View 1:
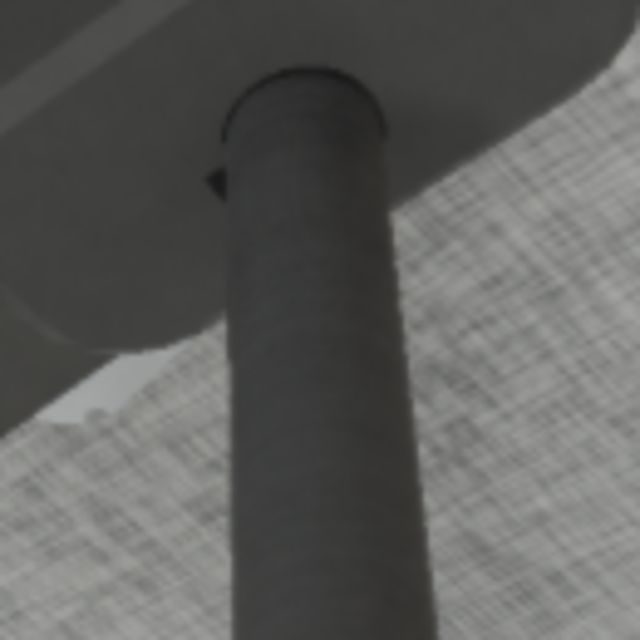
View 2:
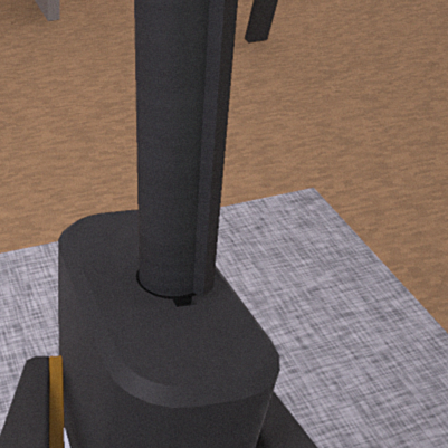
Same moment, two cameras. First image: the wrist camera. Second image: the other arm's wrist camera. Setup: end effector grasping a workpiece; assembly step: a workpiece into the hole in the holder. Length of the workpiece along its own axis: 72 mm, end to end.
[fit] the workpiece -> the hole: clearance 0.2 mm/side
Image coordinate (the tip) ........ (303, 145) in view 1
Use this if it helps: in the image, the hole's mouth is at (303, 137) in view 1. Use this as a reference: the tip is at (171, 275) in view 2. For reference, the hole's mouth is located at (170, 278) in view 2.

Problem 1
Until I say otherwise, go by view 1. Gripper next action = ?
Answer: Tilt the workpiece's rear end 3° right and 5° to the far side, pivoting on its tip. Turn it 32° clockwise, as seen from its rear end. Then push it straight in.
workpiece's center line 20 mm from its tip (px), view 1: (316, 351)
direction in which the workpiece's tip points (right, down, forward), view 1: [0.09, -0.60, 0.79]
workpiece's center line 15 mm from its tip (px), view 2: (174, 167)
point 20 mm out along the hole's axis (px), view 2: (192, 125)
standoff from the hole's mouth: 0.001 m
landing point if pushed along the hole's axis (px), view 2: (171, 279)
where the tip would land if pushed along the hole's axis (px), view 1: (302, 139)
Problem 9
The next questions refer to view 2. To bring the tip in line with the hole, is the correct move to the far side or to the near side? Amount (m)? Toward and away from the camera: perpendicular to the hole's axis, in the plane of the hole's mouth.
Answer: 0.000 m
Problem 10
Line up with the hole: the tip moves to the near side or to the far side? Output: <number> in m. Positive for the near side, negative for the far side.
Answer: 0.000
